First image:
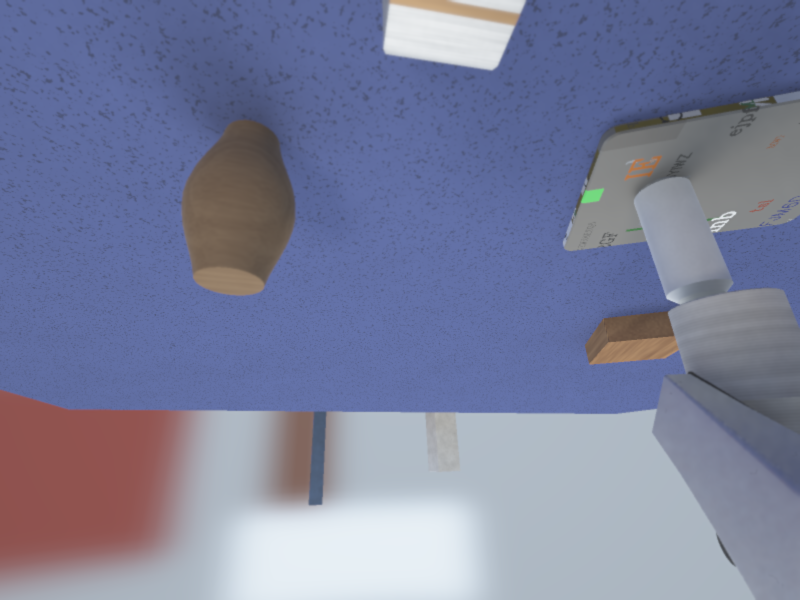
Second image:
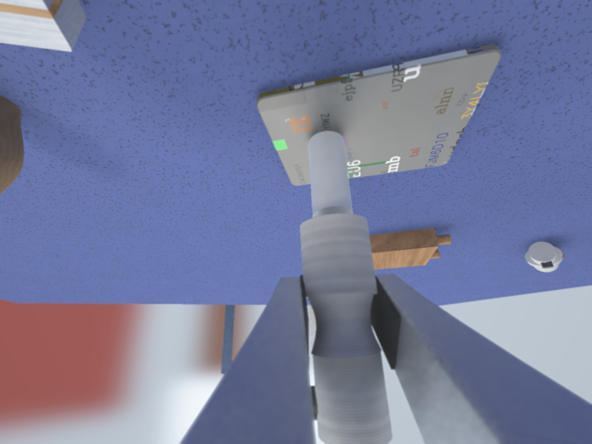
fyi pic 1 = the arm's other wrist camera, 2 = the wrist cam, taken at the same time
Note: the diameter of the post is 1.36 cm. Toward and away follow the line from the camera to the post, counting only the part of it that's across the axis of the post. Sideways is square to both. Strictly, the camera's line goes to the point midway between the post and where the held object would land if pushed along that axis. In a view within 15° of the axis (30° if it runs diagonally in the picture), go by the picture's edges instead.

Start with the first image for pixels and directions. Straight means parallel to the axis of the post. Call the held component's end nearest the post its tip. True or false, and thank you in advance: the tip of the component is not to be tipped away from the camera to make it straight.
False

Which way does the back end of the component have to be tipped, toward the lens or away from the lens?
Toward the lens

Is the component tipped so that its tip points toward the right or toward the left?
Its tip points toward the right.

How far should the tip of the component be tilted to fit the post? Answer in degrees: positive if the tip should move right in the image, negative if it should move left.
-2°

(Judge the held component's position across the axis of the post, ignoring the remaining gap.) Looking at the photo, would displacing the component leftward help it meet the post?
Yes

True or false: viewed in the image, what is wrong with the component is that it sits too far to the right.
True

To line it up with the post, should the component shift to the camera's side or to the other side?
the other side

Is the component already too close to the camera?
Yes
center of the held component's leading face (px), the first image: (721, 302)
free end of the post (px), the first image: (701, 297)
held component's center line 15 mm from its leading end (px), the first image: (744, 368)
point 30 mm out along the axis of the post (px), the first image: (749, 424)
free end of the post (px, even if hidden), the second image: (333, 220)
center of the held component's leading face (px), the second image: (333, 224)
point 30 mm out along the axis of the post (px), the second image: (341, 313)
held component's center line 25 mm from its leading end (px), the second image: (341, 308)
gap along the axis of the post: 3.8 mm
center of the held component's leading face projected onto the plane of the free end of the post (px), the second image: (332, 213)
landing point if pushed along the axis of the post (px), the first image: (715, 288)
